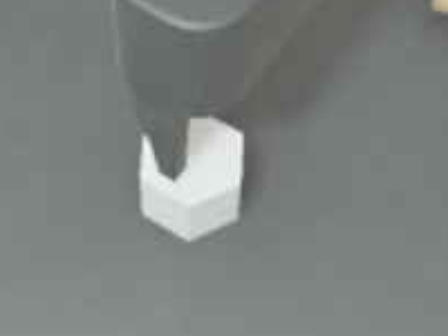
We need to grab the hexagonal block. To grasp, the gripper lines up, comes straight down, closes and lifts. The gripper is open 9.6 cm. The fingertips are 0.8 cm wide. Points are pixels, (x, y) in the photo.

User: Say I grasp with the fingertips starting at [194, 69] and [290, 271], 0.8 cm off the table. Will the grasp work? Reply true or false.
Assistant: false
